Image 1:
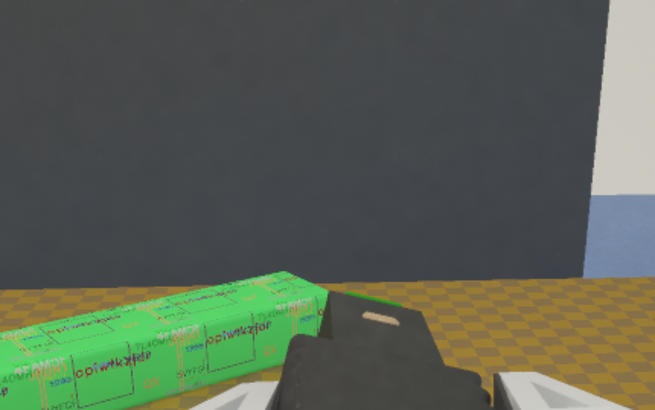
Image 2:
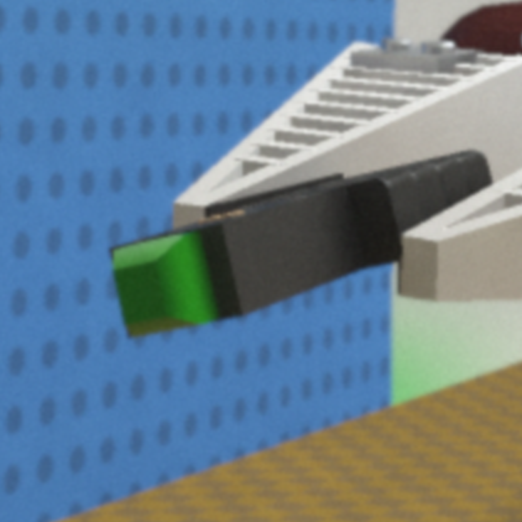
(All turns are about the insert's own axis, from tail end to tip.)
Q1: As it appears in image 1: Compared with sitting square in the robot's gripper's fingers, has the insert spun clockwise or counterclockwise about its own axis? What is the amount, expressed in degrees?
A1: clockwise, 17 degrees
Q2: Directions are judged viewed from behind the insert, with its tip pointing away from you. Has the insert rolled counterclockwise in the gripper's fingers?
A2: no
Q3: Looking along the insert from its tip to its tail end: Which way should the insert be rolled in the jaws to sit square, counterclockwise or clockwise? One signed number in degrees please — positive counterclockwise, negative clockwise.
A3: -17
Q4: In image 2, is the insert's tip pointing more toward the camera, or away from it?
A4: toward
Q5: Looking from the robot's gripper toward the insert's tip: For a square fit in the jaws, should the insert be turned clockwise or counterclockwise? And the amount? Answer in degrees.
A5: counterclockwise, 17 degrees
